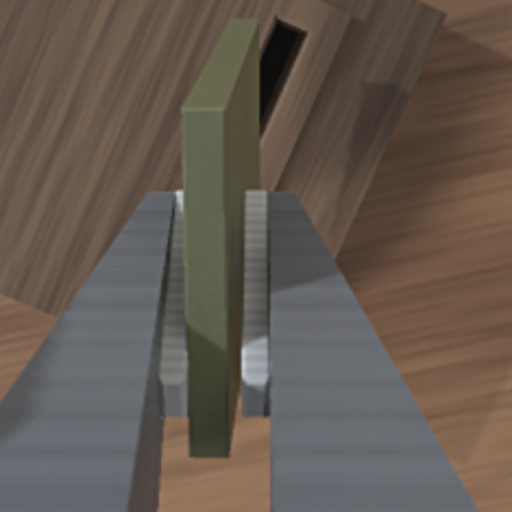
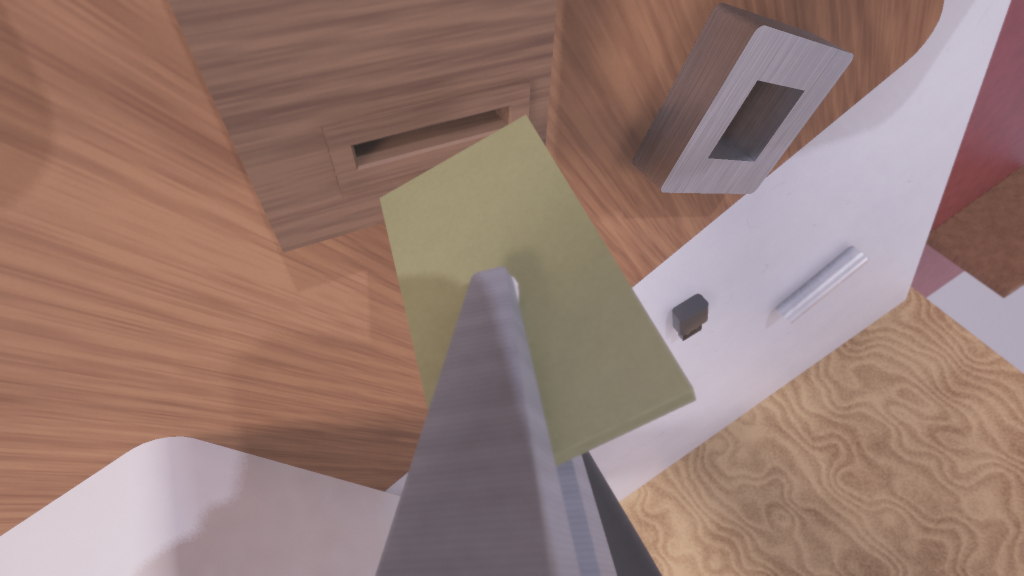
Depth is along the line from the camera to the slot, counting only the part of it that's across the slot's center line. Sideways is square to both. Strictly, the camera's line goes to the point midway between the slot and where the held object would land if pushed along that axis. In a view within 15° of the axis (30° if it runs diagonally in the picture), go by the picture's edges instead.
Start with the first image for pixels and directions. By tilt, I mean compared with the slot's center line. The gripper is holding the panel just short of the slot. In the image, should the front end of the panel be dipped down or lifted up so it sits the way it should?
down

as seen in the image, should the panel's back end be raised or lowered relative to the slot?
it should be raised.

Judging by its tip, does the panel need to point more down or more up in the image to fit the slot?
down

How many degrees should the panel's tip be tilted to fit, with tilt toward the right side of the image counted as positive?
-4°

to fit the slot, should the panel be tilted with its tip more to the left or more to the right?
left

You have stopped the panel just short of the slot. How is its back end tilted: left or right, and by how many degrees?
Left, 4°

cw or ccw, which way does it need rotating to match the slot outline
cw
